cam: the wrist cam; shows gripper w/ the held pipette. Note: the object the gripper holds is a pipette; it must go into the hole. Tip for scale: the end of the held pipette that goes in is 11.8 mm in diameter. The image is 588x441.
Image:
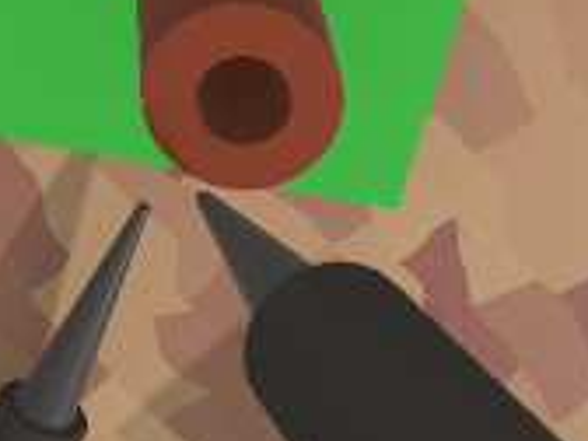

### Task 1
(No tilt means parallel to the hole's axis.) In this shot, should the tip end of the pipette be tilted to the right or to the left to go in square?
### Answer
It should be tilted to the right.

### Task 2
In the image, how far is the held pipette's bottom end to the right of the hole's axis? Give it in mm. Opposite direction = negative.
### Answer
-7

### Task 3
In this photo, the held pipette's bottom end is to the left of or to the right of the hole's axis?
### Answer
Left

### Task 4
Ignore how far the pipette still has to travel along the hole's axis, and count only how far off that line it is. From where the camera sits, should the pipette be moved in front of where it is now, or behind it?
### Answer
in front

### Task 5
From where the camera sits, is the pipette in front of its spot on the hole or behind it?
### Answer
behind

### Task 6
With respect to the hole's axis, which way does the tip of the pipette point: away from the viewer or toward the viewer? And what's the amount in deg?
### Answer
Away, 13°

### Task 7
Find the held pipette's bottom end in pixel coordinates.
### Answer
(203, 198)

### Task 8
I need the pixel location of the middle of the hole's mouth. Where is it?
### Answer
(244, 101)

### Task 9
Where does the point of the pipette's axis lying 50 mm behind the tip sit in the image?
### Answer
(324, 339)

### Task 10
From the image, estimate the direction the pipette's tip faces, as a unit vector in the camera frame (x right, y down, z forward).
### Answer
[-0.42, -0.48, 0.77]

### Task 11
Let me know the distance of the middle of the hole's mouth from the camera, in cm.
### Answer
18.3 cm

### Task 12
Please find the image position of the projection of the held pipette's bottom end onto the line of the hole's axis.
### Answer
(245, 111)

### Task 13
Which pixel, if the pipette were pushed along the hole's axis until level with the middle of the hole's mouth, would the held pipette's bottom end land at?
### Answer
(202, 188)
